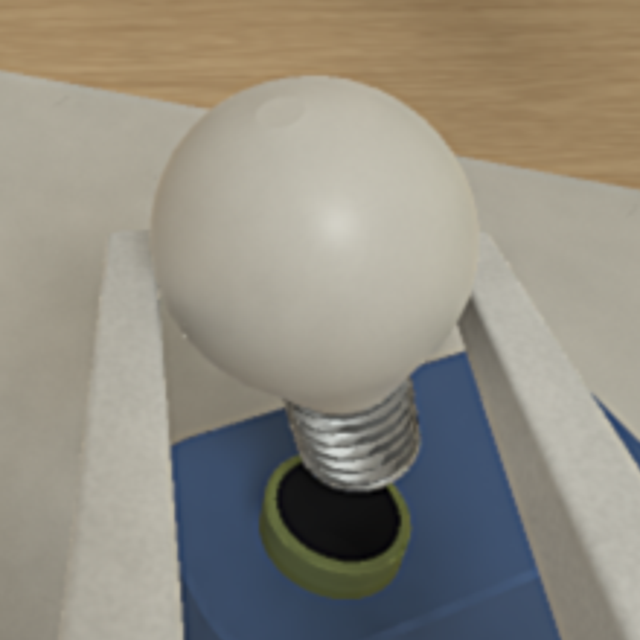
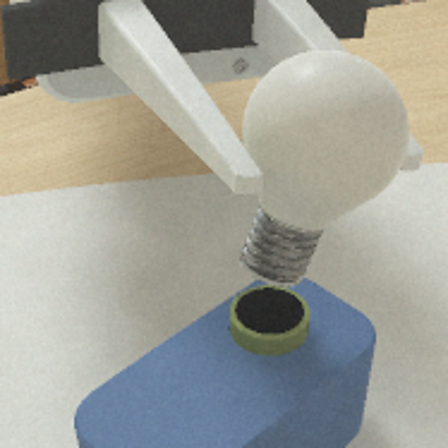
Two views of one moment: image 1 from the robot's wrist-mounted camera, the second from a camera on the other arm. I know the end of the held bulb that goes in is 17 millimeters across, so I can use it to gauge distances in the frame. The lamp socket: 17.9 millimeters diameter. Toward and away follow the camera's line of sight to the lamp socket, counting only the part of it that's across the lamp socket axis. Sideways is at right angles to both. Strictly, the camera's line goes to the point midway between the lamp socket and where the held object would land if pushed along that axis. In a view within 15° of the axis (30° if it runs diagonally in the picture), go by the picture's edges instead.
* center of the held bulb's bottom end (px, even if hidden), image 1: (359, 440)
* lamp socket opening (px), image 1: (337, 507)
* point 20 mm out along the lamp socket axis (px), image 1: (365, 411)
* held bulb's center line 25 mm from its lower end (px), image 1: (329, 316)
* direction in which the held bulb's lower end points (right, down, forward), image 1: [0.28, 0.78, 0.57]
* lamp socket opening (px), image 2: (269, 310)
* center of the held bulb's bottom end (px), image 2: (270, 269)
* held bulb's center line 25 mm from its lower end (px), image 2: (305, 182)
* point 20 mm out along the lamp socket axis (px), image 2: (272, 250)
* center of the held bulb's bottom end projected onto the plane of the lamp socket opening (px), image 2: (268, 311)
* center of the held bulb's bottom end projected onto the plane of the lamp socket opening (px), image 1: (340, 507)

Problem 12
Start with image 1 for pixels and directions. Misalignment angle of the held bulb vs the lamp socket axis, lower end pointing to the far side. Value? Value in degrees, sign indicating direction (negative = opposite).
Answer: 10

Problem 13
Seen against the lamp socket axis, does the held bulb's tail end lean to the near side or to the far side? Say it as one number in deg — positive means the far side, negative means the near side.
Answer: -10

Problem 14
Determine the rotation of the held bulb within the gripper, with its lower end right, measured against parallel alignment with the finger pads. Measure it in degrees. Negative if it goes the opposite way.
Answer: 16

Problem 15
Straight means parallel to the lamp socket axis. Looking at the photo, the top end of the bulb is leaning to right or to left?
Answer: left

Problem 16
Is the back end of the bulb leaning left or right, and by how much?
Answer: Left, 17°

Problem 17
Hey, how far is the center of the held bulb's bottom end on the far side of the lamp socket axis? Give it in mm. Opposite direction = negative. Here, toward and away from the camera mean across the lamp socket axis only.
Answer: 0.2
